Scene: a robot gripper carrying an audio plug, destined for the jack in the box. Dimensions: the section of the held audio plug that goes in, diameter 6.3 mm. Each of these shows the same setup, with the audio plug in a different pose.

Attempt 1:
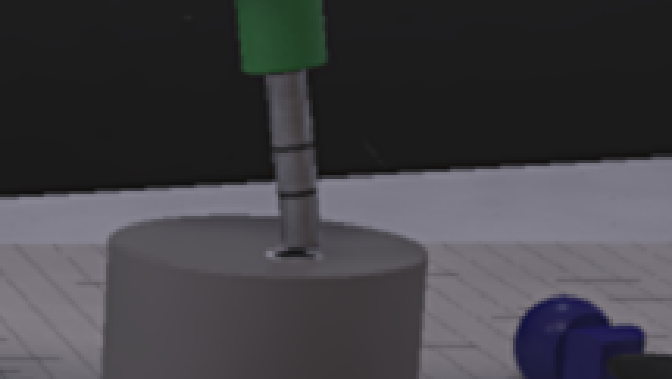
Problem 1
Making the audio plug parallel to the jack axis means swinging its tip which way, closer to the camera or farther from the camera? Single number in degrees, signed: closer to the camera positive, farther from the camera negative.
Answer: 0
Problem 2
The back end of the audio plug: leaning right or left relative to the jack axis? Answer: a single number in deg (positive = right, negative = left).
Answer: -9
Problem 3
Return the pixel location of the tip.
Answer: [302, 249]
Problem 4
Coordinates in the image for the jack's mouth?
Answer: [294, 255]

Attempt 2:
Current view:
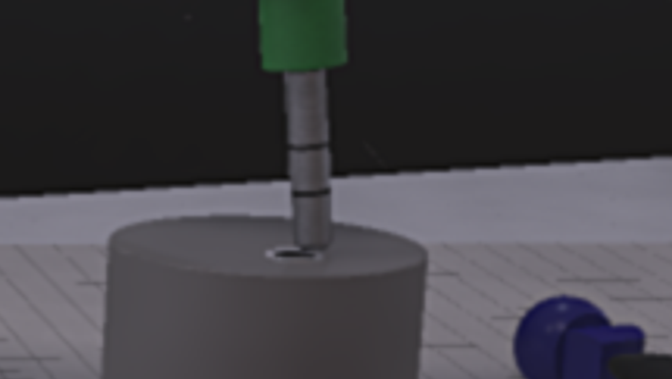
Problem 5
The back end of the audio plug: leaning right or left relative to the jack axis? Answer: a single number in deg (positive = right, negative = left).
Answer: -7
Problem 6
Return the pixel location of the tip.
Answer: [313, 248]
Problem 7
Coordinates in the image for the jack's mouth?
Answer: [294, 255]

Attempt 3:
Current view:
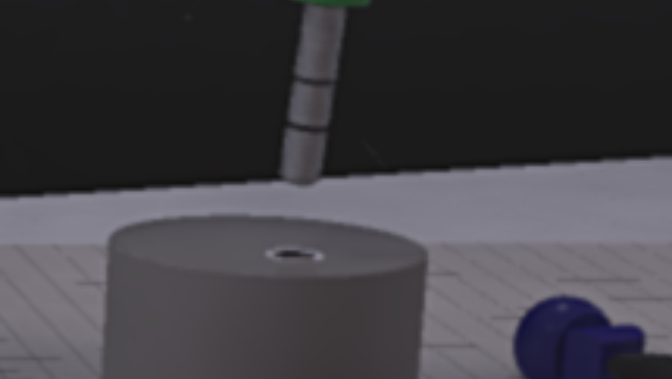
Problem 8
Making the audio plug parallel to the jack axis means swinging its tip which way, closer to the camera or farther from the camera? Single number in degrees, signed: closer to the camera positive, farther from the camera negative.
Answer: 3
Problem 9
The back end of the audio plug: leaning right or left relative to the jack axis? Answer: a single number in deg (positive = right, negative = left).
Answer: 5
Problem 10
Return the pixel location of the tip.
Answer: [298, 182]
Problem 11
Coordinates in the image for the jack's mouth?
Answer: [294, 255]

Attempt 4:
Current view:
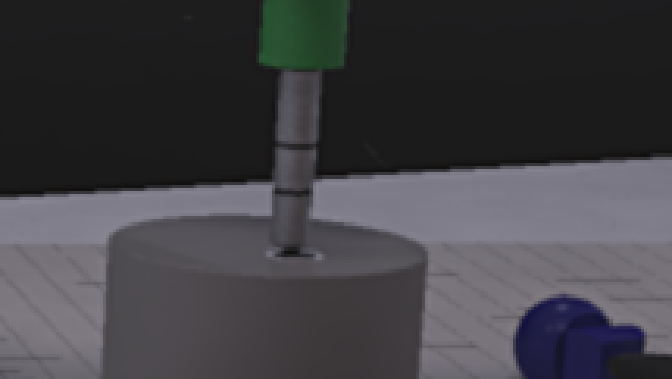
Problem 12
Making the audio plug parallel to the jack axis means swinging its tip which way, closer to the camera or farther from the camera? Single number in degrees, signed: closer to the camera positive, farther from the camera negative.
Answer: 0
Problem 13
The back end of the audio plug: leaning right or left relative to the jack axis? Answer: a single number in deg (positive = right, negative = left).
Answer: 0
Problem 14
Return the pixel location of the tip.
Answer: [288, 247]
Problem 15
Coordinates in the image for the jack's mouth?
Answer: [294, 255]

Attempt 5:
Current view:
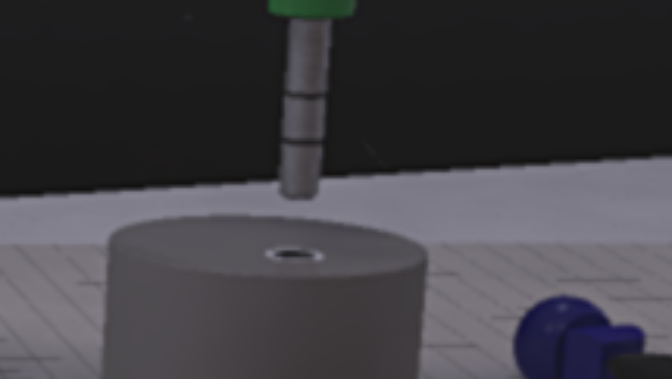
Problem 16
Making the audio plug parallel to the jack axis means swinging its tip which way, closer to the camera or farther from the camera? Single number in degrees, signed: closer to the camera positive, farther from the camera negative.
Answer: 0
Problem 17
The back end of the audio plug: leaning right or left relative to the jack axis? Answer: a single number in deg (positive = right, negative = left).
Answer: 0
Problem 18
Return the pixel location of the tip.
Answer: [298, 198]
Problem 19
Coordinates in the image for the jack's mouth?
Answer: [294, 255]

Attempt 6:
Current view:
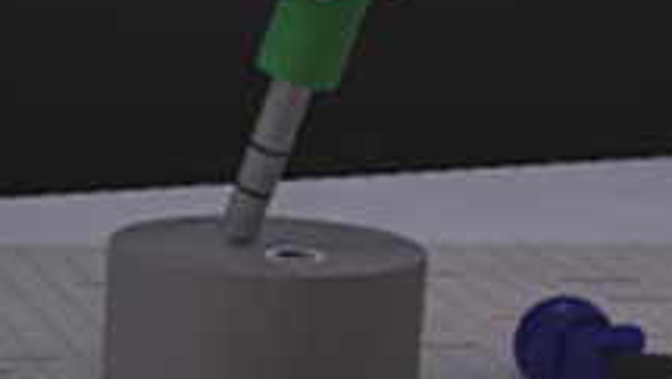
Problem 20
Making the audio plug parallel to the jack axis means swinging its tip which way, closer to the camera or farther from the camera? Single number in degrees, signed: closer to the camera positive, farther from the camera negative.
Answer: 10
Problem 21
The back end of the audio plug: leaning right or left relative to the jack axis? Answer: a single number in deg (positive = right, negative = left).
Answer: 15
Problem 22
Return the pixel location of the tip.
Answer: [235, 239]
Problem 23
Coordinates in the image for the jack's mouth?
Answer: [294, 255]

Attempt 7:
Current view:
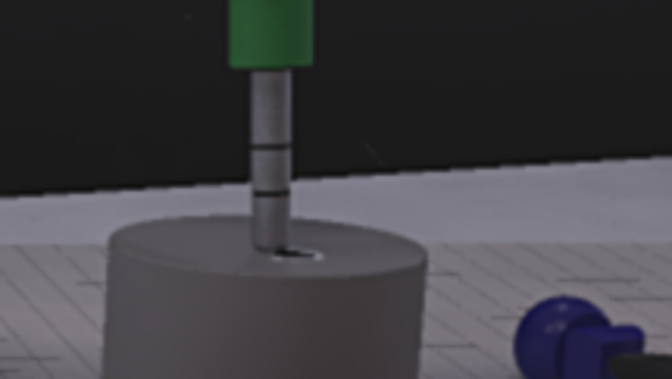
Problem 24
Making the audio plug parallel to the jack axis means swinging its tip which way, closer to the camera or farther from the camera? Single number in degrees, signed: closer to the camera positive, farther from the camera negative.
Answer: -5
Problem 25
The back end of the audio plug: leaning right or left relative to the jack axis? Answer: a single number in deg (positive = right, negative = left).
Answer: -4
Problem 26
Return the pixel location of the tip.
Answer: [271, 250]
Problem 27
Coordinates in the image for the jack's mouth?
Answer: [294, 255]

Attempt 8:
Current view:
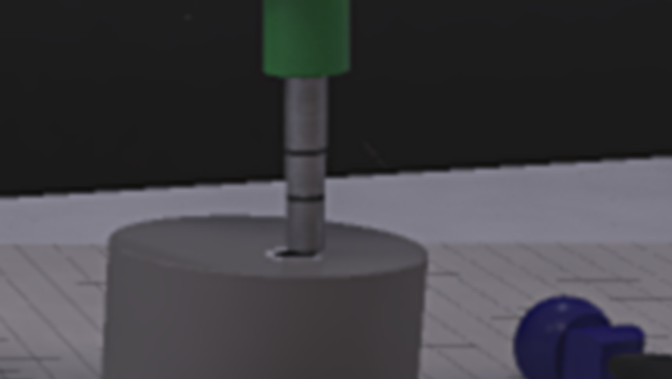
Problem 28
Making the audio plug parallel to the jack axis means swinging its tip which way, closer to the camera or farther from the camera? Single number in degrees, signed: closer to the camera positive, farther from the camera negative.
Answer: 3
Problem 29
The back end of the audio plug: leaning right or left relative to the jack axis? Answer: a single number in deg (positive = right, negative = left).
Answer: -4
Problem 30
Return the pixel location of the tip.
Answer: [305, 252]
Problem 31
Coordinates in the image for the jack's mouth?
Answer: [294, 255]
